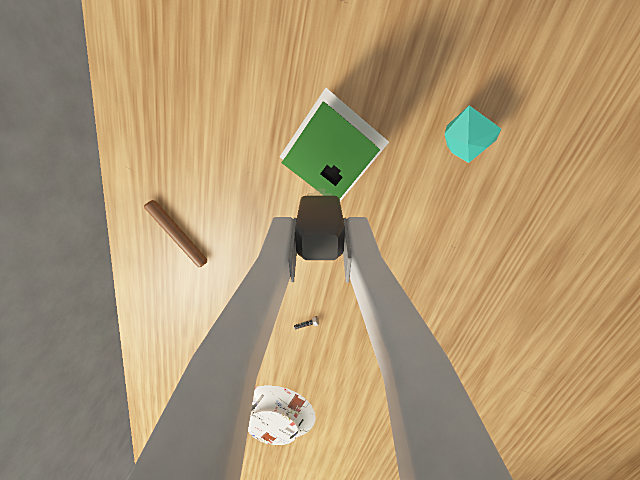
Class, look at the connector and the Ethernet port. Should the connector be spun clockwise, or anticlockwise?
clockwise
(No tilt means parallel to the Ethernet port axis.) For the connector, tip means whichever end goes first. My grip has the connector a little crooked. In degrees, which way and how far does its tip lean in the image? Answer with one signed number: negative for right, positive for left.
5.3°
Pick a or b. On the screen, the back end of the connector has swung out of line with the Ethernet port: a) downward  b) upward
a
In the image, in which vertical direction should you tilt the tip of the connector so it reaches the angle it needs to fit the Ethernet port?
Down
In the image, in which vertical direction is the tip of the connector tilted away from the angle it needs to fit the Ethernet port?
Up
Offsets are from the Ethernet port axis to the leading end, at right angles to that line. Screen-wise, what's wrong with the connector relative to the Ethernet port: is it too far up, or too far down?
It's too far down on the screen.
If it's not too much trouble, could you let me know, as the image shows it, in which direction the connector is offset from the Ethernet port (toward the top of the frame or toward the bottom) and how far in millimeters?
Toward the bottom of the frame, 4.4 mm
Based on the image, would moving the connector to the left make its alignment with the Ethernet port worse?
Yes
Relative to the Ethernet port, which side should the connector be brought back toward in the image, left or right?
Right
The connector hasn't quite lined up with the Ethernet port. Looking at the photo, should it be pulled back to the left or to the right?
It should be pulled back to the right.
